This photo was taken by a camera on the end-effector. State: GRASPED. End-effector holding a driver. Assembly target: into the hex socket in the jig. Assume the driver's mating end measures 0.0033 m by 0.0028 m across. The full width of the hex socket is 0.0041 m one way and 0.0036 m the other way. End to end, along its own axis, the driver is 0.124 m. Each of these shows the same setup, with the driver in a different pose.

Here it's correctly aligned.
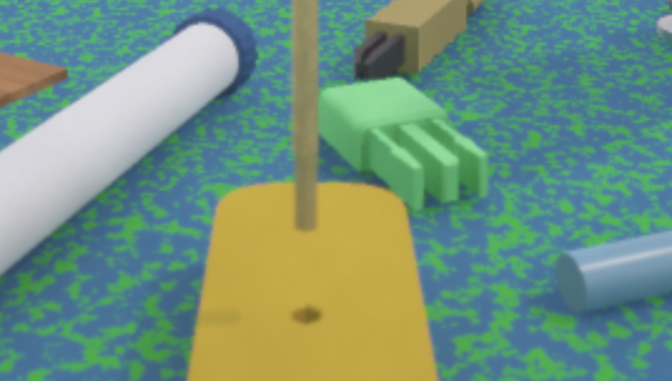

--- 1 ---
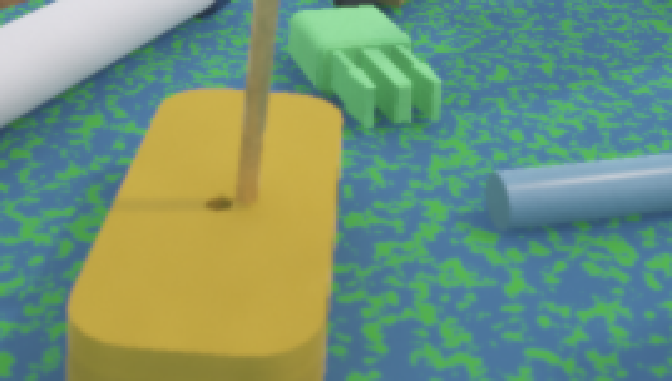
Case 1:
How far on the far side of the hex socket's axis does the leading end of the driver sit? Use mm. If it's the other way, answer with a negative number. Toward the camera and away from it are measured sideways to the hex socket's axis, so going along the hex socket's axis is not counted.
0
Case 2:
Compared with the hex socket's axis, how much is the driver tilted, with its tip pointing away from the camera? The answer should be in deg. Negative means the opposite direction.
3
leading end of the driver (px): (246, 198)
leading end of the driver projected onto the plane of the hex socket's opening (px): (246, 204)

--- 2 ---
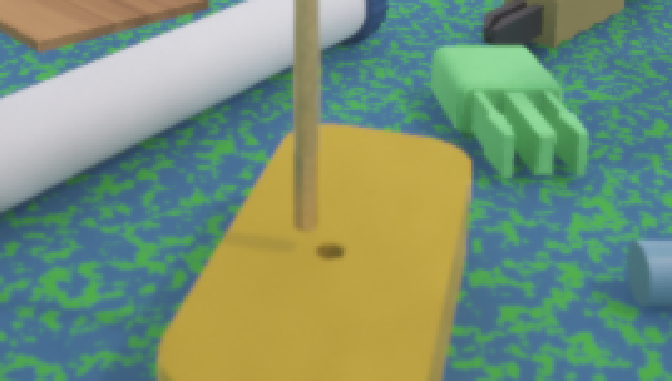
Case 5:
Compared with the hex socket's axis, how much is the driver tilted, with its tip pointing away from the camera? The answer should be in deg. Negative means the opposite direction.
-2
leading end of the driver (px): (306, 226)
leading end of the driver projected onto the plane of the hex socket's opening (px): (305, 248)
